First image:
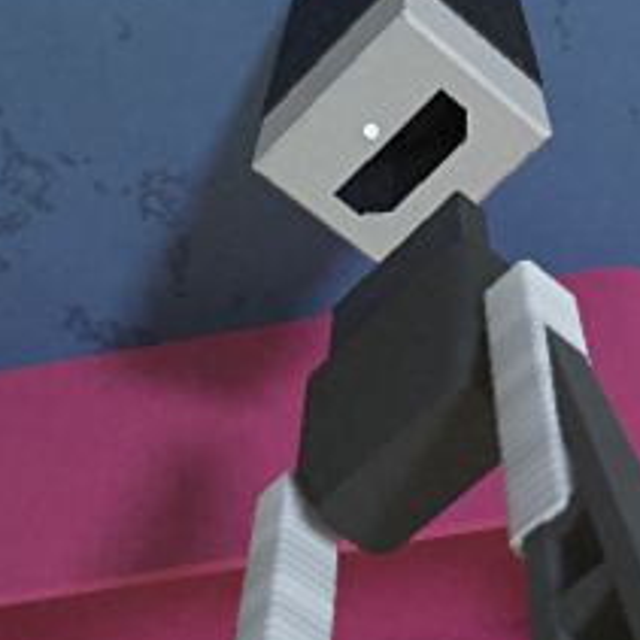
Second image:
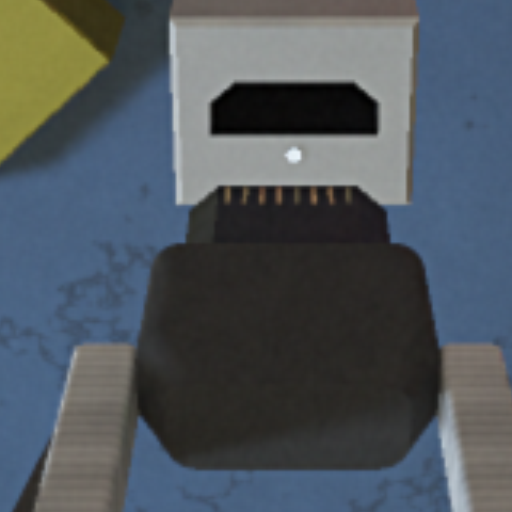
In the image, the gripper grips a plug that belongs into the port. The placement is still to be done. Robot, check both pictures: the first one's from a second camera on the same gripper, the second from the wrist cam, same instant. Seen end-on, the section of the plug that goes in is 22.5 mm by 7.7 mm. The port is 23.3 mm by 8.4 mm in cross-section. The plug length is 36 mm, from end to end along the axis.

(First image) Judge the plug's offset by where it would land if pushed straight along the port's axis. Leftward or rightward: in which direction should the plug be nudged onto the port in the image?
Leftward
